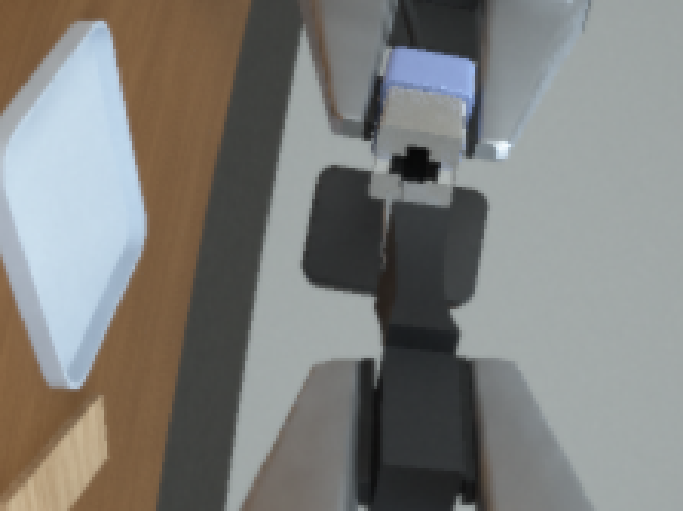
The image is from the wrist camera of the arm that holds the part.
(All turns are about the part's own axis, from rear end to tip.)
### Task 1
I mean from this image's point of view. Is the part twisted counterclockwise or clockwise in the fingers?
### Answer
Clockwise
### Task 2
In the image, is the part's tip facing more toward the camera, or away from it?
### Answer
Away
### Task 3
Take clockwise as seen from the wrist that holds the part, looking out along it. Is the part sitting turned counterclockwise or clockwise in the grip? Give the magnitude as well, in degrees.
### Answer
Clockwise, 10°
